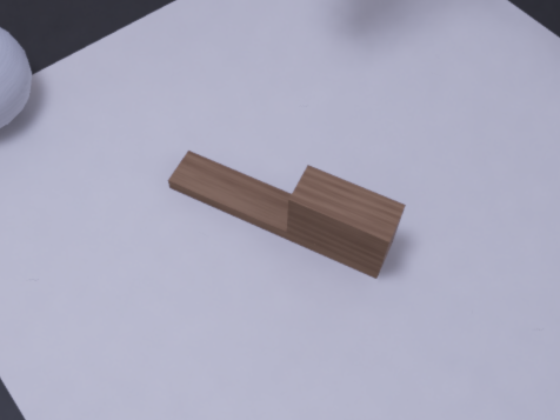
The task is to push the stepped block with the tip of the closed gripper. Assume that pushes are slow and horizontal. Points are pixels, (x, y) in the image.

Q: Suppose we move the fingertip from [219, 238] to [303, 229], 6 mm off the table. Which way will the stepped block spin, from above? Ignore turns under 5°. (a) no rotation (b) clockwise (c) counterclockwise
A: b
